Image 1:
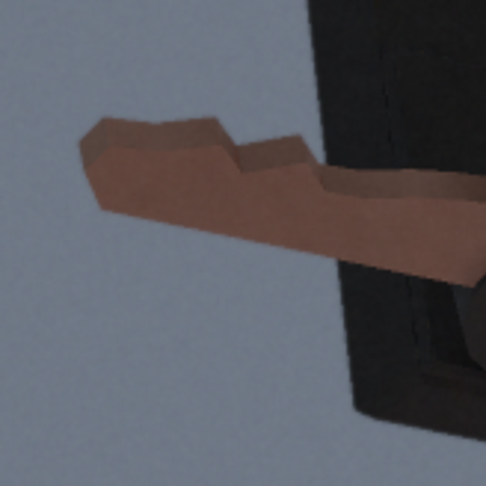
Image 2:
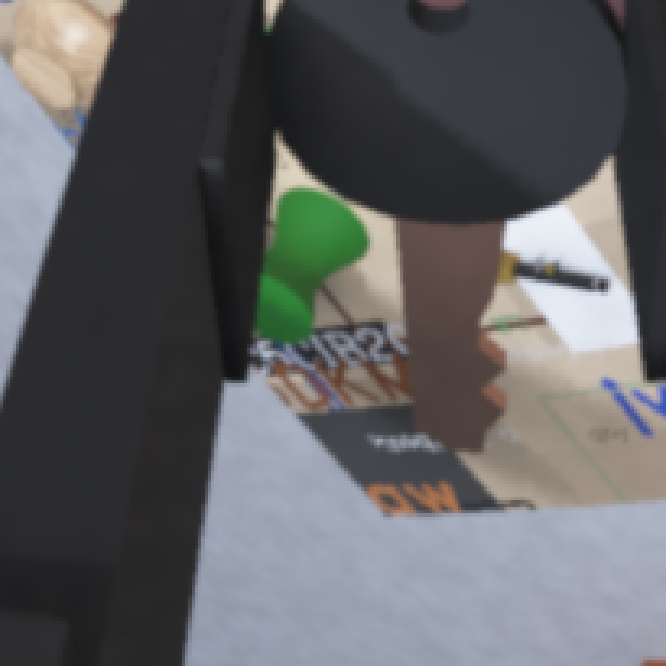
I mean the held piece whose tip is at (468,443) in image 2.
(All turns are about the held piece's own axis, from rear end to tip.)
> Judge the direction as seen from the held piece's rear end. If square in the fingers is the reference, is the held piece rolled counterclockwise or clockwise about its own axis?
clockwise
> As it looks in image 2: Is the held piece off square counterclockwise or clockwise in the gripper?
clockwise
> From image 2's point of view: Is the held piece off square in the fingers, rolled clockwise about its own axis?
yes
